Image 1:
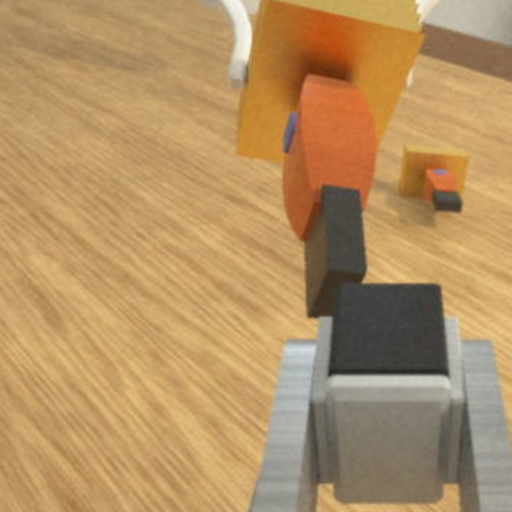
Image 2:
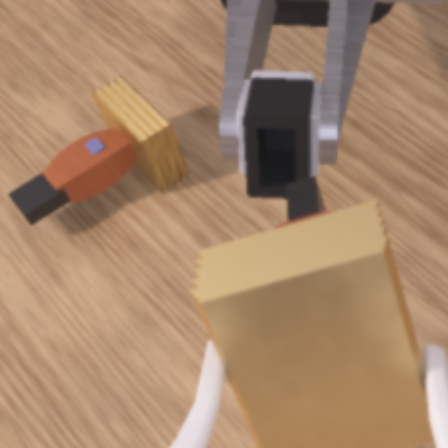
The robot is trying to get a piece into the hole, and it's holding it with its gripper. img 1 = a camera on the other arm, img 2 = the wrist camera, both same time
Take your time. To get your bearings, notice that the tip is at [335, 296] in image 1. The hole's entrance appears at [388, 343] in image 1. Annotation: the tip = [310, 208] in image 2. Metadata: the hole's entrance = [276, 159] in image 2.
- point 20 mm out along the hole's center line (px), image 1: [388, 272]
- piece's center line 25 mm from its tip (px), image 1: [330, 200]
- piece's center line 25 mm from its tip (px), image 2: [314, 252]
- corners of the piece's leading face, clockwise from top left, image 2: [287, 184], [315, 176], [332, 232], [306, 239]
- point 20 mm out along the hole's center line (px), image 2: [269, 205]
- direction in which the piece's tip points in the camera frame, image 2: [-0.03, -0.51, 0.86]
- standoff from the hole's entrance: 1.6 cm
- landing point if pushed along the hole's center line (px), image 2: [314, 170]
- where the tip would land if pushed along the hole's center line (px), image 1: [330, 356]
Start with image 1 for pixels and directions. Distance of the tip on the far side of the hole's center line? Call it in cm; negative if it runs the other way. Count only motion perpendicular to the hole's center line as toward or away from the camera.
0.4
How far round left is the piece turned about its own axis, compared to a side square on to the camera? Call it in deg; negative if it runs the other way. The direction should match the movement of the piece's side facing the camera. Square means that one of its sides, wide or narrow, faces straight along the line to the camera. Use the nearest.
-16.7
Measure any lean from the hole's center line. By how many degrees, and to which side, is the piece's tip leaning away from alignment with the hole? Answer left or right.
6.1 degrees, right
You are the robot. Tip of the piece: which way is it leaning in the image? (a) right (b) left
a
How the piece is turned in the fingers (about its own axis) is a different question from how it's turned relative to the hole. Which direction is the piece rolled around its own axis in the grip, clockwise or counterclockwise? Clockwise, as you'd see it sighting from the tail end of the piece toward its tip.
counterclockwise
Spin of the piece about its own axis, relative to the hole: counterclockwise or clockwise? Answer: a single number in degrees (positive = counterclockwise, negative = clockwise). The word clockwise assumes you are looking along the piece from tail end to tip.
17.3
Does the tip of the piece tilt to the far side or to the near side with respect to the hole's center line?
far side
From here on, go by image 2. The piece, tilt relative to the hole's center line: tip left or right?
left
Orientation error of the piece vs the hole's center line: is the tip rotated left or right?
left
